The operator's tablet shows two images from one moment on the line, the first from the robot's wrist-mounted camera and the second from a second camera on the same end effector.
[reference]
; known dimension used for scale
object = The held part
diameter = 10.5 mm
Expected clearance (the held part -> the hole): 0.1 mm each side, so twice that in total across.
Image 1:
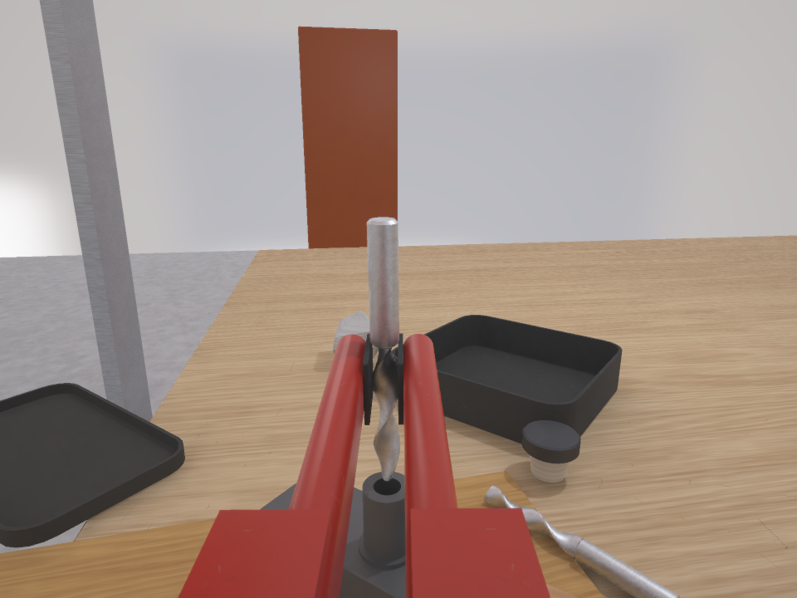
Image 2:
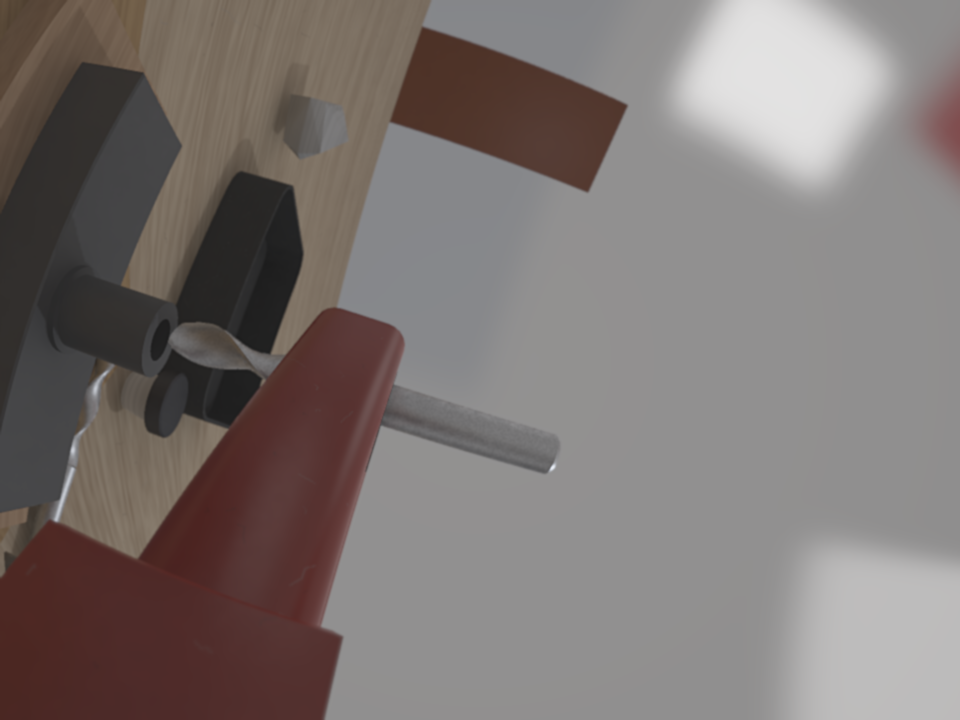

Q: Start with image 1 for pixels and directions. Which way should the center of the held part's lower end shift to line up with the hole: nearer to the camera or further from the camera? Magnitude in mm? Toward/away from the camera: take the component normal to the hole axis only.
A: 5.4 mm nearer
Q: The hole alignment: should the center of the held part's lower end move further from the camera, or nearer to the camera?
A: Nearer
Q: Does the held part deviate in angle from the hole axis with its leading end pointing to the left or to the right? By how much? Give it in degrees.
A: 1 deg right
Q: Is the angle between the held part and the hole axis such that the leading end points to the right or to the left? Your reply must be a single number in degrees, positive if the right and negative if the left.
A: +1
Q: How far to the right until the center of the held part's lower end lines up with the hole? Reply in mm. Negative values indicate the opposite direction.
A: -0.1
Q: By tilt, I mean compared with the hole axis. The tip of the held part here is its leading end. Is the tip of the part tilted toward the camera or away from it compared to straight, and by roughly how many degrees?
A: Away from the camera, 3°
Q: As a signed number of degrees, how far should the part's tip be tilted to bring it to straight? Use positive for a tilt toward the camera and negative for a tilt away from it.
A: +3°
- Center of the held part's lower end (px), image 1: (387, 472)
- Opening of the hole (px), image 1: (387, 486)
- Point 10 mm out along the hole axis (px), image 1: (387, 463)
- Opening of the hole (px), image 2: (160, 340)
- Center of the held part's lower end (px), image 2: (178, 334)
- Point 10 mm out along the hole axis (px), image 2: (195, 352)
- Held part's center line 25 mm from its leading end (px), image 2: (265, 364)
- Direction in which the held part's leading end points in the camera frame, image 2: [-0.94, -0.31, -0.13]
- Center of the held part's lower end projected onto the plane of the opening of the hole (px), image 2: (170, 331)
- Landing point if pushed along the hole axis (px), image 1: (387, 477)
